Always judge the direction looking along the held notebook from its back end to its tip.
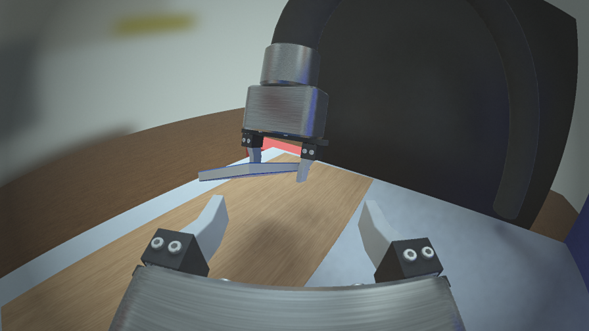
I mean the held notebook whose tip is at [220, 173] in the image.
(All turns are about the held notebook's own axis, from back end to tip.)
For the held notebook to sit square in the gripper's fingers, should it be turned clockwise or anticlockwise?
Anticlockwise
